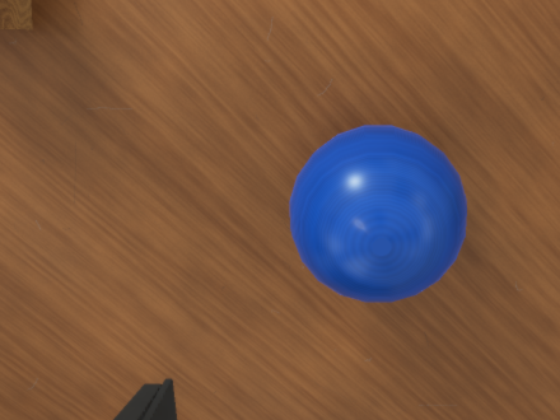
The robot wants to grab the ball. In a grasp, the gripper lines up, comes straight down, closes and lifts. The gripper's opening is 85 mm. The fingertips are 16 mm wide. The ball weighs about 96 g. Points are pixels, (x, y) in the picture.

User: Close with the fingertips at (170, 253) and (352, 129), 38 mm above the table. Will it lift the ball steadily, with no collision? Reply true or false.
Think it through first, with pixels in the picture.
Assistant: Way in: a finger hits the ball at (365, 156).
Answer: false
